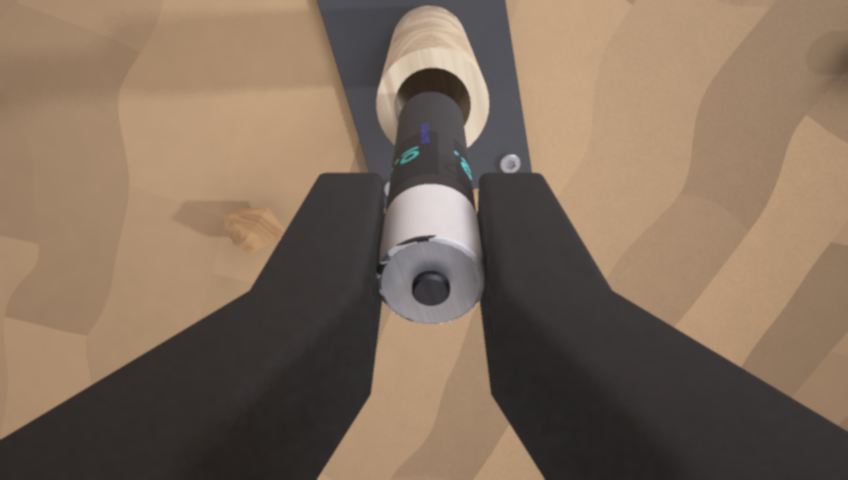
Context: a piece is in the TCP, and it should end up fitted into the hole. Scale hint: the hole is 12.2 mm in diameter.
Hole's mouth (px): (432, 106)
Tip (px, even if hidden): (430, 123)
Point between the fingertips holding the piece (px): (430, 223)
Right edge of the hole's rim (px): (471, 104)
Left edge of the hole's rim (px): (394, 108)
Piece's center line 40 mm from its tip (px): (430, 261)
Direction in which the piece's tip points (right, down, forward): [0.00, -0.52, 0.85]
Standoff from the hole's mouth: 0 mm
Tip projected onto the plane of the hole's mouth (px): (430, 122)
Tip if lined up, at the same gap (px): (432, 107)
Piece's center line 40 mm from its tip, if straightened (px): (436, 244)
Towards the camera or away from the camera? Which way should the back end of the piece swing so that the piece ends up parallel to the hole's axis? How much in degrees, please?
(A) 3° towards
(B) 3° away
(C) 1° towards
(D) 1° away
A
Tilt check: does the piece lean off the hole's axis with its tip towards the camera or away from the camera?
Towards
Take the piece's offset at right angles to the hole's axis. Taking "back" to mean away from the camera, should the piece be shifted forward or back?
forward
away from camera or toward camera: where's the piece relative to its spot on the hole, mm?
away from camera, 3 mm
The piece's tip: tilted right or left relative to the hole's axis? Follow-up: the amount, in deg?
Right, 1°
